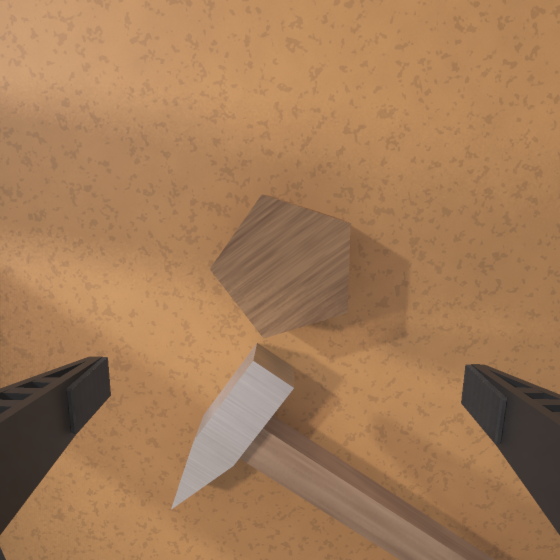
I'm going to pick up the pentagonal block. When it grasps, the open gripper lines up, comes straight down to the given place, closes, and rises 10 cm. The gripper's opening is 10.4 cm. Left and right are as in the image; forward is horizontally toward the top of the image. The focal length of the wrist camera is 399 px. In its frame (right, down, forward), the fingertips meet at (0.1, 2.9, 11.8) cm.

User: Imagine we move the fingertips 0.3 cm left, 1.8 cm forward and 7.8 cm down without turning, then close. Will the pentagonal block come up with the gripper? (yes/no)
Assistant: yes

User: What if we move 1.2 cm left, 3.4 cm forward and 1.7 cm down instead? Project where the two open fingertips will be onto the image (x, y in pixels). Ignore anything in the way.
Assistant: (87, 256) and (412, 261)

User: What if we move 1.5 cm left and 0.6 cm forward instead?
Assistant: (57, 355) and (412, 362)

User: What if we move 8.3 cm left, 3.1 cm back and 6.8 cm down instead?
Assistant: (6, 371) and (221, 376)

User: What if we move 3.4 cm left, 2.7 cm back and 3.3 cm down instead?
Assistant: (66, 401) and (330, 407)
